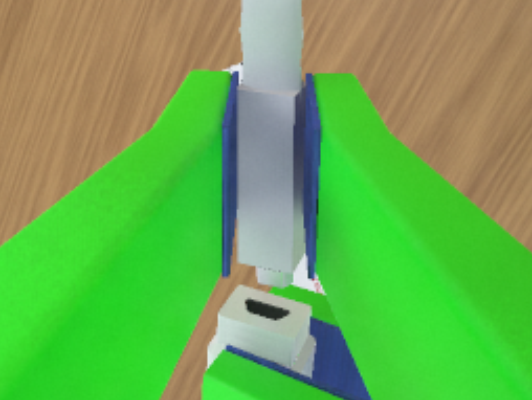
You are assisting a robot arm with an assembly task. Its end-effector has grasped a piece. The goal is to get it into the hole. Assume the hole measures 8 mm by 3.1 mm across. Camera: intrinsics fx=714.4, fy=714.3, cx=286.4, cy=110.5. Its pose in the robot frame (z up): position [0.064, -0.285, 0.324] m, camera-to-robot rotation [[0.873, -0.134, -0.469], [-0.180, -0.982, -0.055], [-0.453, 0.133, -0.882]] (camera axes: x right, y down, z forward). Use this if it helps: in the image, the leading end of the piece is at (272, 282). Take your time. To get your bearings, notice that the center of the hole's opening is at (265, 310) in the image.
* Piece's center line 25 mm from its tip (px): (271, 152)
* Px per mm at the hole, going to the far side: 3.7
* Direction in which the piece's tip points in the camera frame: [0.00, 0.93, 0.36]
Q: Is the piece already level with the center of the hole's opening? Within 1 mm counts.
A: No
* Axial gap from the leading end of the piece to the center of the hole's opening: 4 mm
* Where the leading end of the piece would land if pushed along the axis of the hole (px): (270, 303)
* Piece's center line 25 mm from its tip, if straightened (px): (283, 155)
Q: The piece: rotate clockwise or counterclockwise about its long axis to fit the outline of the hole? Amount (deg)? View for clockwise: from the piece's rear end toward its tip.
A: 0°
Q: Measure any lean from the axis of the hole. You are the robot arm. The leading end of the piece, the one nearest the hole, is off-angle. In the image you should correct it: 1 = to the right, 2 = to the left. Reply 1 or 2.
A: 2
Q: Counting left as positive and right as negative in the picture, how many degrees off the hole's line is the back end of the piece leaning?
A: 4°
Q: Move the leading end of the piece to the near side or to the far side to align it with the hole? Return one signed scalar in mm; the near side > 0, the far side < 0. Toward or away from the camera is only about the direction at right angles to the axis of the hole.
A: +2
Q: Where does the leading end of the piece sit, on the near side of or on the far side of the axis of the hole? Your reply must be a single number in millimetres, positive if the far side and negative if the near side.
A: +2
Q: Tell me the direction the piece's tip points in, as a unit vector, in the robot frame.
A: [-0.30, -0.93, -0.20]
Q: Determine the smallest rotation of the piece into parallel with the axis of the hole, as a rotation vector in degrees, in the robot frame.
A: [0, 1, -4]
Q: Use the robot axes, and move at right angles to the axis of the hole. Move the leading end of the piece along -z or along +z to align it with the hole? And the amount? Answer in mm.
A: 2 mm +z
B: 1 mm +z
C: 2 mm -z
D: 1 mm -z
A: A
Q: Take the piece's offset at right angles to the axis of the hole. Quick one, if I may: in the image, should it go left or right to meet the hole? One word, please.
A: left
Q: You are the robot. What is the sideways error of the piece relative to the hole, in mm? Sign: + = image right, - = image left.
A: +1 mm
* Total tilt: 5°
